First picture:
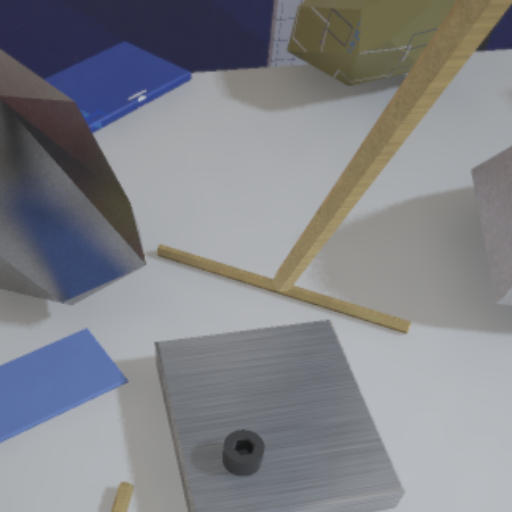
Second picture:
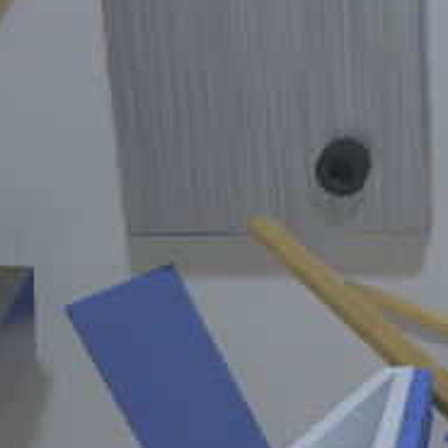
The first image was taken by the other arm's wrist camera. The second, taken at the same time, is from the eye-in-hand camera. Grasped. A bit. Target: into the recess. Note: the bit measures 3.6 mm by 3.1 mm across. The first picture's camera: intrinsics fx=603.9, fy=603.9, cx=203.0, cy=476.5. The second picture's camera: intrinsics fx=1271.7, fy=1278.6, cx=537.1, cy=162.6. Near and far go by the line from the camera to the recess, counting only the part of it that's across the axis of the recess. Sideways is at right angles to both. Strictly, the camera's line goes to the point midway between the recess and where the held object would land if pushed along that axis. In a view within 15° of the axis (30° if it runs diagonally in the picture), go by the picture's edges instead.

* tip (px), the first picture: [282, 282]
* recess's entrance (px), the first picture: [244, 446]
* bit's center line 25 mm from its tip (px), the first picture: [335, 208]
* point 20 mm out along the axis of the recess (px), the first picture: [253, 385]
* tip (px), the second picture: [260, 226]
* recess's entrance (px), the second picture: [341, 171]
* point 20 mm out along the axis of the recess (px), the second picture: [322, 210]
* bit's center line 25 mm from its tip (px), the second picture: [322, 282]
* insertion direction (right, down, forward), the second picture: [0.00, -0.29, 0.96]
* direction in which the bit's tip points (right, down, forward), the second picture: [-0.49, -0.23, 0.84]
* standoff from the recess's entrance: 39.4 mm
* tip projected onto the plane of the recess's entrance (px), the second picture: [309, 147]
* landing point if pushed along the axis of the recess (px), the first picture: [257, 424]
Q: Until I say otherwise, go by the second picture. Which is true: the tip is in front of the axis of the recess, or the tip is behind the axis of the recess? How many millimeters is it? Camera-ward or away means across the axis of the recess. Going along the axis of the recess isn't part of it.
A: 1.1 mm in front
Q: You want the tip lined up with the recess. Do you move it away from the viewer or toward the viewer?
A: away
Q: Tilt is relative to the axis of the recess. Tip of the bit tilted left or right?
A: Left
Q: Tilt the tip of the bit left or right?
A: Right
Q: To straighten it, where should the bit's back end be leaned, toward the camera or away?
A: It should be leaned away from the camera.
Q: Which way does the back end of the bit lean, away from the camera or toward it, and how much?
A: Toward the camera, 16.8 degrees.
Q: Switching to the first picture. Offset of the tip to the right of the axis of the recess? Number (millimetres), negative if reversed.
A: +2.1
